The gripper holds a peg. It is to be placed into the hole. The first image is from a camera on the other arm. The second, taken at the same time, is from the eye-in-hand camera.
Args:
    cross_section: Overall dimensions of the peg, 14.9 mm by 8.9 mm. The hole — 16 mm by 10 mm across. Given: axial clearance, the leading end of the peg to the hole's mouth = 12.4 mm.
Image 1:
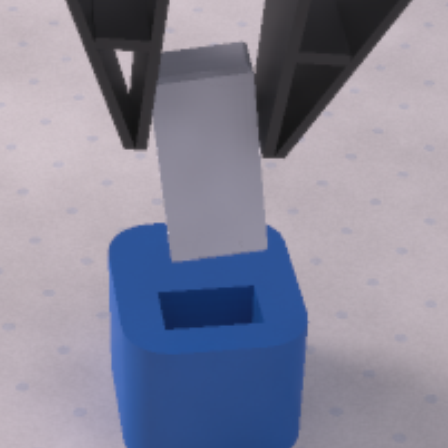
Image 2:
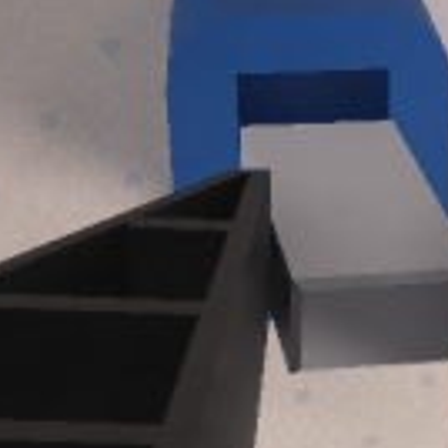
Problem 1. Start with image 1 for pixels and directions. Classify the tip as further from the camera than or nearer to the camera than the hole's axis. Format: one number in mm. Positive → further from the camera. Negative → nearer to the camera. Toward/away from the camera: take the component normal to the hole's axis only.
0
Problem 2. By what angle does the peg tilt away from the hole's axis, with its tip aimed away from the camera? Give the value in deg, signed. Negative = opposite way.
-1
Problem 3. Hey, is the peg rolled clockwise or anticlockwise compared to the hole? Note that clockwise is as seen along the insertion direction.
clockwise
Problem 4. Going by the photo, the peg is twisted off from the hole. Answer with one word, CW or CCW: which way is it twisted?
CW
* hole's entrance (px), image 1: (210, 307)
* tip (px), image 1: (217, 243)
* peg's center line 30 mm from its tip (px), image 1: (198, 66)
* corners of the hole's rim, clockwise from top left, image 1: (157, 292), (254, 285), (264, 322), (165, 329)
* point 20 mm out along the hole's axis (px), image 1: (213, 201)
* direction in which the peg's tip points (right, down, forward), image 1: [0.10, 0.73, 0.68]
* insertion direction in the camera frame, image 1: [-0.02, 0.72, 0.70]
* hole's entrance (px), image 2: (314, 115)
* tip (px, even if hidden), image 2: (314, 162)
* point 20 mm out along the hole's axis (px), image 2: (328, 193)
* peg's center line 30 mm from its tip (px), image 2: (381, 318)
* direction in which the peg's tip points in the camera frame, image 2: [-0.25, -0.45, 0.86]
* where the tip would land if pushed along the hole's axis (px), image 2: (306, 115)
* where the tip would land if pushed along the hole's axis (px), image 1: (215, 307)
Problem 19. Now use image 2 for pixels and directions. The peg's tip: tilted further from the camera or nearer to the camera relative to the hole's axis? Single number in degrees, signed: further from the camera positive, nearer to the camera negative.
-3
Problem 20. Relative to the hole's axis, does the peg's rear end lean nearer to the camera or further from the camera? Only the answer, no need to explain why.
further
